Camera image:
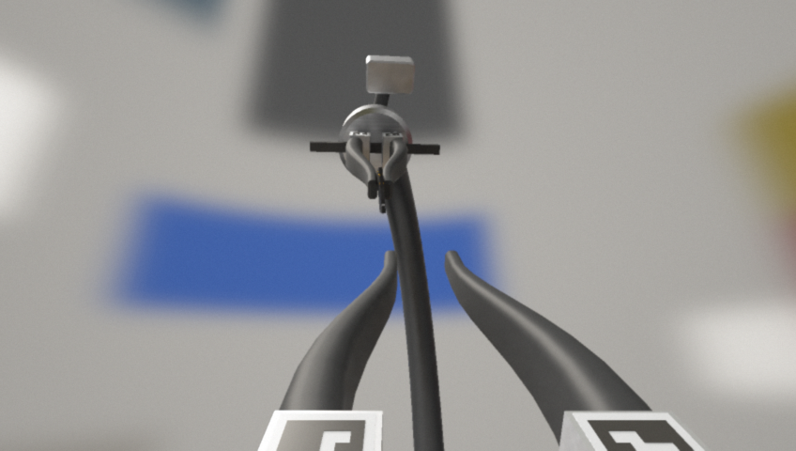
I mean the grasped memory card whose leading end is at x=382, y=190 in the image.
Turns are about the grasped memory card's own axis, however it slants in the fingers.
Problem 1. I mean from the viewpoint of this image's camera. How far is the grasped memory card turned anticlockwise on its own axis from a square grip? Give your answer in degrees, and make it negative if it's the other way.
5
